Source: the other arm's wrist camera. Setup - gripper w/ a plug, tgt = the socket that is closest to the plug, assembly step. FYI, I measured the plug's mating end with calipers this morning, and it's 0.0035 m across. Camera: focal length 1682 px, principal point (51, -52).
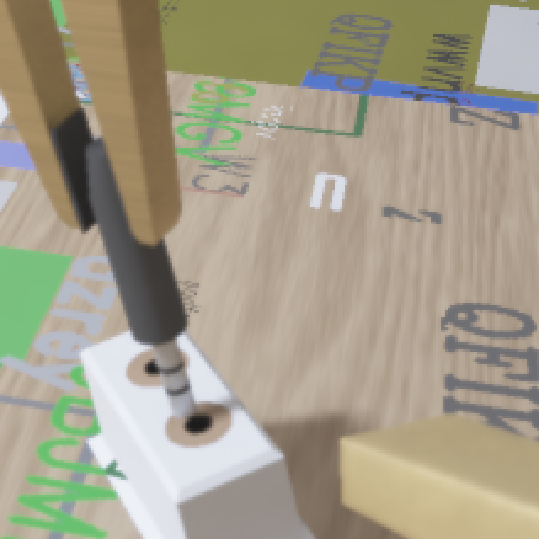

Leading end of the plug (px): (185, 412)
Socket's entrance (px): (198, 424)
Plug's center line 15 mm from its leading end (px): (157, 321)
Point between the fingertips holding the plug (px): (123, 225)
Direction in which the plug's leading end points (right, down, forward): [0.27, 0.89, 0.36]
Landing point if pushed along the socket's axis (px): (187, 421)

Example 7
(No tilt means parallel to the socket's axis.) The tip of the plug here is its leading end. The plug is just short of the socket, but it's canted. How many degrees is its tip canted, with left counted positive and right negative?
-1.8°

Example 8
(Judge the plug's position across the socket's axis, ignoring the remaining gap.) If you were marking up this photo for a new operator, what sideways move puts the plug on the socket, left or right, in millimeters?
Right, 1.3 mm

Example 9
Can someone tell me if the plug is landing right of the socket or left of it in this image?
It's landing left of it.

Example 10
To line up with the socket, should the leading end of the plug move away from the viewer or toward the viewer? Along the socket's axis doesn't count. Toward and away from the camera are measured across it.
Toward

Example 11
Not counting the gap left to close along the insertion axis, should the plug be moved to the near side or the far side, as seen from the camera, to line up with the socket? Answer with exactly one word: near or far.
near
